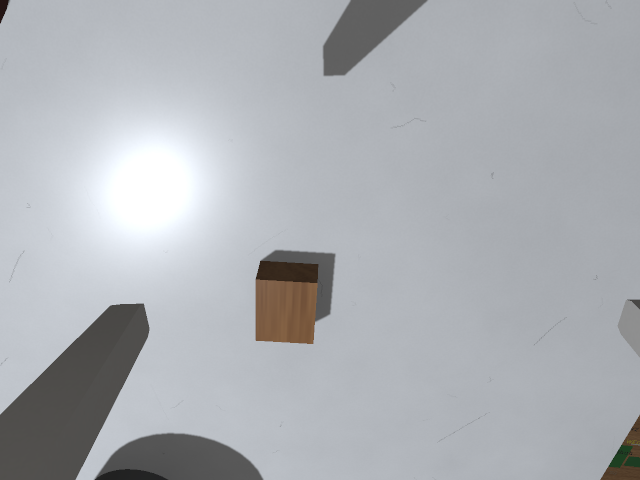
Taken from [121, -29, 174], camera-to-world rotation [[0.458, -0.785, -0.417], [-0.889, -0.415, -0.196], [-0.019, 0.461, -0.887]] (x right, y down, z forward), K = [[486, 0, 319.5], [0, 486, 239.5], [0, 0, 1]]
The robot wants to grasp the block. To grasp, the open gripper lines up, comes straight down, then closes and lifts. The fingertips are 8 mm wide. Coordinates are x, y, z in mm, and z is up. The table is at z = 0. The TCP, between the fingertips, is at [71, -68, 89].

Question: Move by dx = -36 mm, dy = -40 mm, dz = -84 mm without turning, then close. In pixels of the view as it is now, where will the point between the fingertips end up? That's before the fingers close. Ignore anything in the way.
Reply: [400, 292]

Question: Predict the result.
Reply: A finger hits the block on the way in.

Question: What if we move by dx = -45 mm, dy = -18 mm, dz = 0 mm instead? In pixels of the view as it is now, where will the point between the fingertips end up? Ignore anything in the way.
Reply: [353, 466]

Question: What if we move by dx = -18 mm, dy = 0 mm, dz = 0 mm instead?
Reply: [340, 371]
